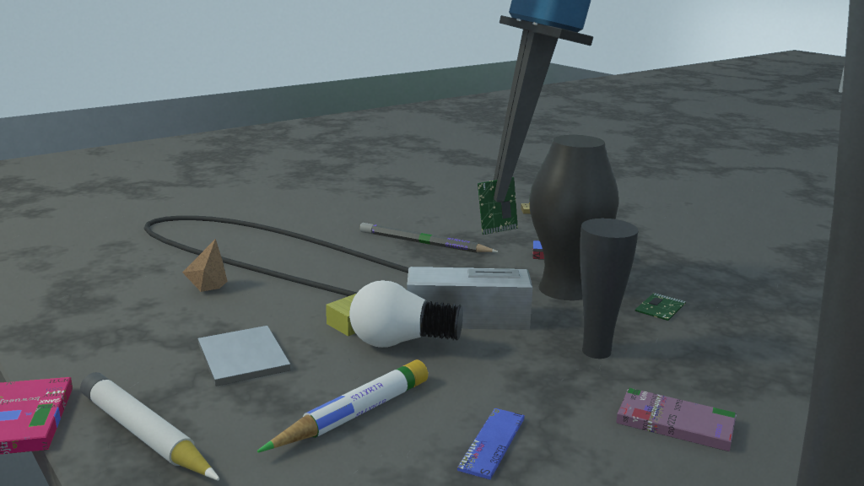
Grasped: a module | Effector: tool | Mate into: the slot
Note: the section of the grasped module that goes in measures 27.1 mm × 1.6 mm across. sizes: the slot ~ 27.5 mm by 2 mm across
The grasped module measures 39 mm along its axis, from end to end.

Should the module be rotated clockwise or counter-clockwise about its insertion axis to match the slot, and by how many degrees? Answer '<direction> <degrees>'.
clockwise 13
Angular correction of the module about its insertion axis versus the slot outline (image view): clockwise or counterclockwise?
clockwise
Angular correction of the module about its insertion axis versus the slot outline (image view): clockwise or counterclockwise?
clockwise
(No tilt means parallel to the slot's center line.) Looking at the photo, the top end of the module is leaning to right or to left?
left
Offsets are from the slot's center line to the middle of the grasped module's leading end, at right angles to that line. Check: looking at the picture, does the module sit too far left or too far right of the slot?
Too far right
